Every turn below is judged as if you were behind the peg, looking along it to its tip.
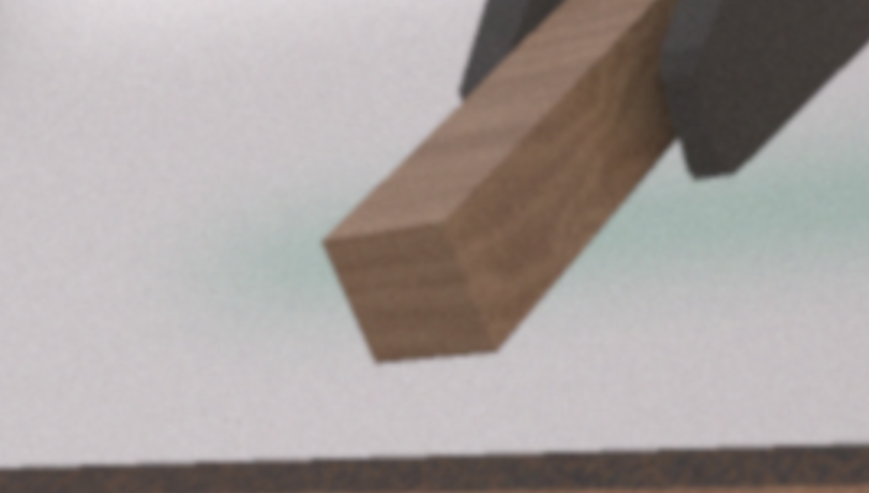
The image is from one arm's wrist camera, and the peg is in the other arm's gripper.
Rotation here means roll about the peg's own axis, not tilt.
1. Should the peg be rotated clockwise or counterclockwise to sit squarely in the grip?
counterclockwise
